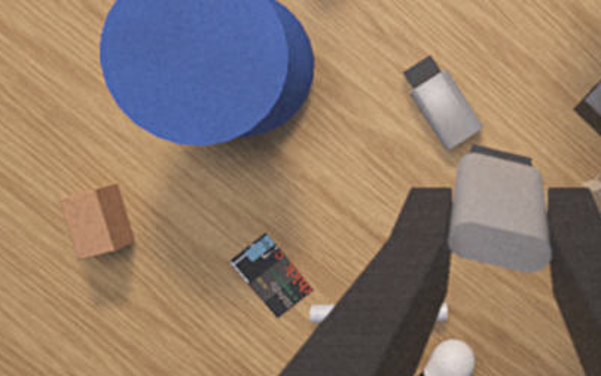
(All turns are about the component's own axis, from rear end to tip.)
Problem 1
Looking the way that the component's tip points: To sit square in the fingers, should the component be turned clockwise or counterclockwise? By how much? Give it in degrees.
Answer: Counterclockwise, 15°
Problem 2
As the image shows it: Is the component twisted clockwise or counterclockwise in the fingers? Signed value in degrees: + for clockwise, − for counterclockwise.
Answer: +15
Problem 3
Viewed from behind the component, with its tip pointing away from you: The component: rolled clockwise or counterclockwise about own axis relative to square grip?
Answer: Clockwise
